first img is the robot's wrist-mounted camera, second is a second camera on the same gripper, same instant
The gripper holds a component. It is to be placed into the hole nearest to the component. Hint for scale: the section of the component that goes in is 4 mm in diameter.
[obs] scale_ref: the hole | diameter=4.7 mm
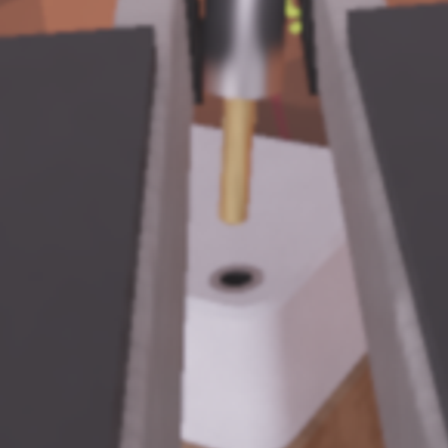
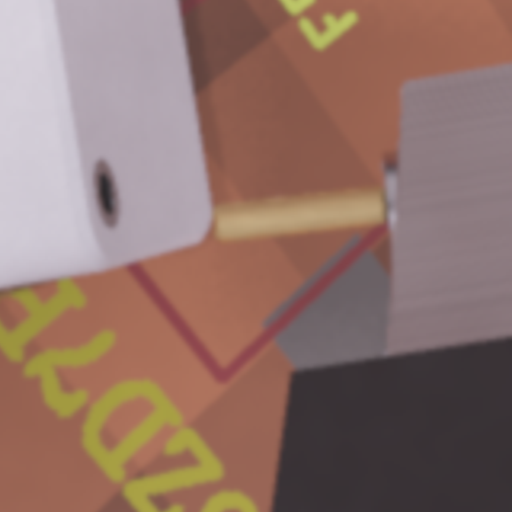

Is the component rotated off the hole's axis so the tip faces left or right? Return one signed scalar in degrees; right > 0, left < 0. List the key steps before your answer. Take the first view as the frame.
Tip at (232, 221)
20 mm back along its center line: (241, 71)
If it were straight, that would be at (221, 77)
The difference has a component of 21.0 px right
At about 7.89 px/mm, that's 21.0 / 7.89 = 2.7 mm
Its back end leans asin(2.7 / 20) = 8° that way, so its tip points left
=> -8

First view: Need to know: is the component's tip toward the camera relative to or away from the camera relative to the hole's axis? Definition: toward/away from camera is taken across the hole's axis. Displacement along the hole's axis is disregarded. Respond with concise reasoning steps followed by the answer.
The first view: tip at (232, 221), hole at (236, 278)
The second view: tip at (213, 224), hole at (106, 194)
Let g be the gap along the axis, d the offset away from the first view's camera, and s the offset to the right in the first view
s ≈ 0.2 mm
In the first view it looks 7.1 mm out along the axis: 0.87 g + 0.49 d = 7.1
In the second view it looks 4.9 mm across the axis (down is positive): -0.54 d + 0.84 s = 4.9
Solving: g = 13.1 mm, d = -8.8 mm
=> Toward

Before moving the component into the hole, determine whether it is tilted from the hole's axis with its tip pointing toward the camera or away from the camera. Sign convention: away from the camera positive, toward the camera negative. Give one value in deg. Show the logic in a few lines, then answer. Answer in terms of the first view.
If it were straight, the component would be seen about 63° from end-on
It's seen about 69° from end-on
Its back end leans 69 - 63 = 6° away from the camera, so its tip points toward the camera
=> -6
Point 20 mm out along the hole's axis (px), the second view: (285, 163)
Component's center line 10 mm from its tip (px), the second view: (310, 213)
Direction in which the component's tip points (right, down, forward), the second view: [-0.99, 0.11, -0.10]
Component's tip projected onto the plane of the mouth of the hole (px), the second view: (90, 244)
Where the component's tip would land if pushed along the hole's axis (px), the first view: (240, 313)

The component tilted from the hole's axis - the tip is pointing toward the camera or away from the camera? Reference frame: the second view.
Toward
